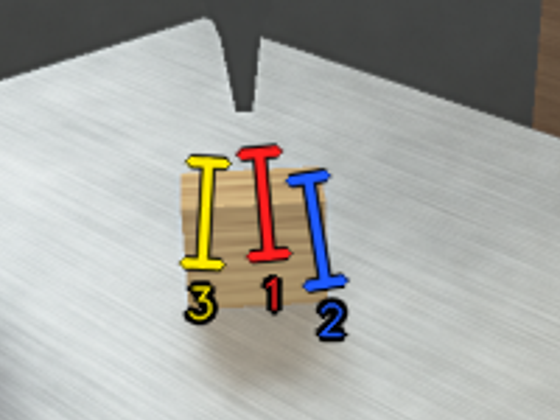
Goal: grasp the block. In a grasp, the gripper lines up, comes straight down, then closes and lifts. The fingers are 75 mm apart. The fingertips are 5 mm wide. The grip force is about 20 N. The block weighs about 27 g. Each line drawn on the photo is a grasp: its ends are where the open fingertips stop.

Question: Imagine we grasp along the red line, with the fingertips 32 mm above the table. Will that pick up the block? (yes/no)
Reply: yes
